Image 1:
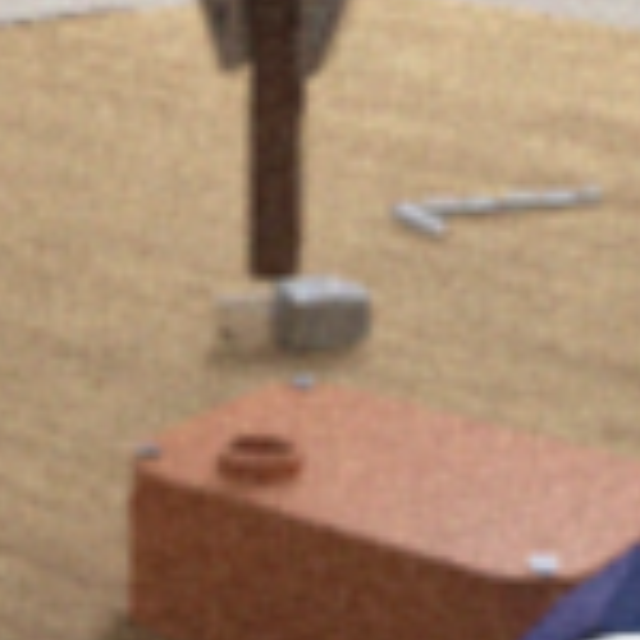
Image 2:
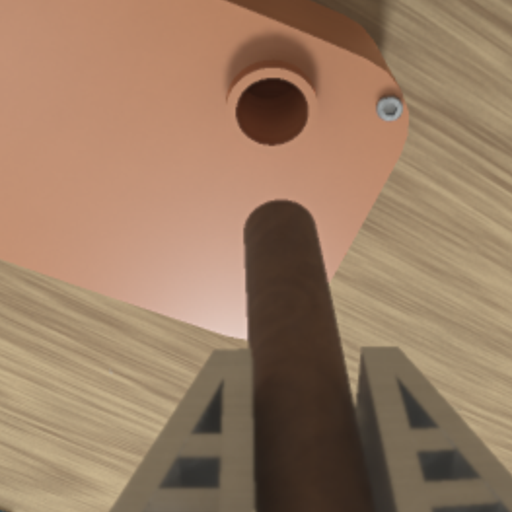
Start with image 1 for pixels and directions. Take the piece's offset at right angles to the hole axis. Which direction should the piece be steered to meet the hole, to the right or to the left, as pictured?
It should be steered to the left.
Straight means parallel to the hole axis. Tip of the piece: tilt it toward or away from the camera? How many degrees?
Toward, 2°
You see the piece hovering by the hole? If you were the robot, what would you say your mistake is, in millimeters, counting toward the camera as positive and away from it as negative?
-4.8 mm
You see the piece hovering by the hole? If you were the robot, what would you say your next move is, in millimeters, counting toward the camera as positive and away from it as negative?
+4.8 mm
